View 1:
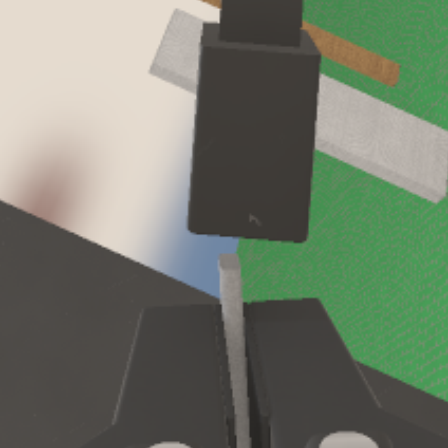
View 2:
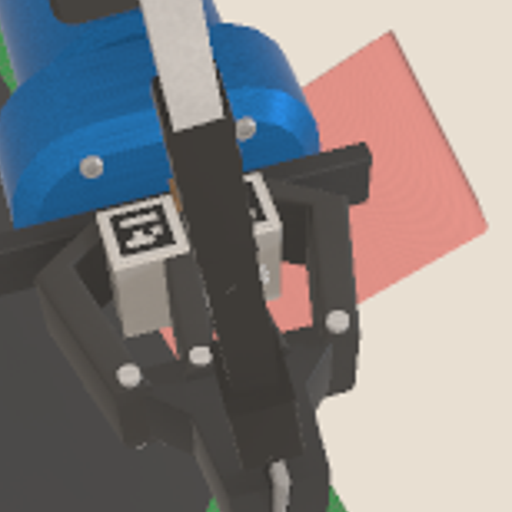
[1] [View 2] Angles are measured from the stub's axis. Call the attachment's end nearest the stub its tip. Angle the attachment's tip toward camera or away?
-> away
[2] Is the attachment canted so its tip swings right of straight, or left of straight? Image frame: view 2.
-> Right
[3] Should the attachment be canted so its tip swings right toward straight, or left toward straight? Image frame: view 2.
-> Left
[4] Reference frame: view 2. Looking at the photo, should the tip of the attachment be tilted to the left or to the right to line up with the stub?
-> To the left.
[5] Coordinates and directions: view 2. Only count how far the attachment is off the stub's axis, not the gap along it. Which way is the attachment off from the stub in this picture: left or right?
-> left
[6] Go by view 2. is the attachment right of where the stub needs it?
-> no
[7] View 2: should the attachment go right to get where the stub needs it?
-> yes
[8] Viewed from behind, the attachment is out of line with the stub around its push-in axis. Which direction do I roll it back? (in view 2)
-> Counterclockwise
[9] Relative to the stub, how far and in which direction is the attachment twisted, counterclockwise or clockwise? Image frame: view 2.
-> It's twisted 3° clockwise.
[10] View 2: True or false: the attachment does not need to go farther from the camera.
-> True
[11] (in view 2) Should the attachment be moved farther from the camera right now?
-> No
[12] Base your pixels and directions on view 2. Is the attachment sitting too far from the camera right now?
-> Yes
